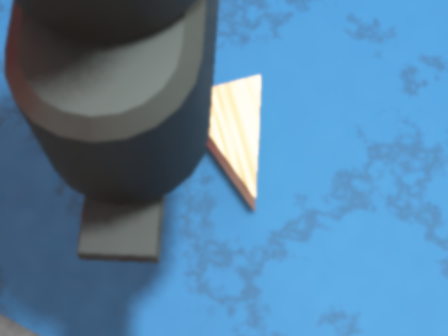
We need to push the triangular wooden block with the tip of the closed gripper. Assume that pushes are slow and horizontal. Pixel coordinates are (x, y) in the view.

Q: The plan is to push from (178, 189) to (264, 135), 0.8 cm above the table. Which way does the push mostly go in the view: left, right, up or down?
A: right

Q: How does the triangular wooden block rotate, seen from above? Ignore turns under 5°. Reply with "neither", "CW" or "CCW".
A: CCW
